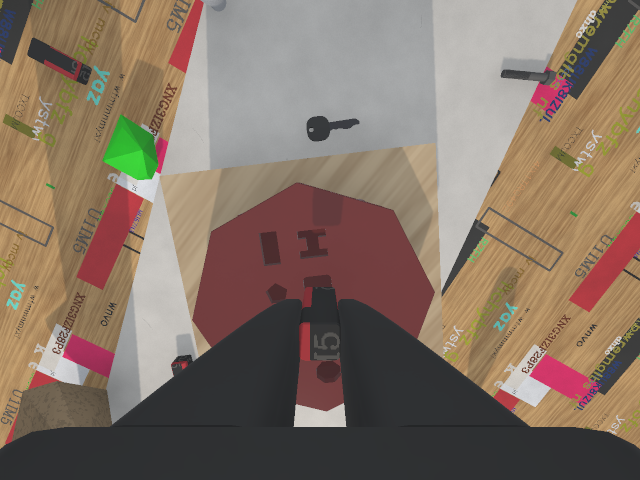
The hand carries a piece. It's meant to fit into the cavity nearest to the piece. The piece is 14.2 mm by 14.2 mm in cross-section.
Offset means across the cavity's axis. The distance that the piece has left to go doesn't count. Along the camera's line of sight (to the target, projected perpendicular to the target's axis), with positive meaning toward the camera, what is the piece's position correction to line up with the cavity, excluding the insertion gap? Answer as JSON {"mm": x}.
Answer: {"mm": -2.3}
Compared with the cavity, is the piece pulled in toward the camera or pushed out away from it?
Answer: Pulled in
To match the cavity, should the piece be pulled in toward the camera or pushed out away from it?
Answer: Pushed out
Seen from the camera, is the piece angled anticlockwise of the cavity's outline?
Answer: No
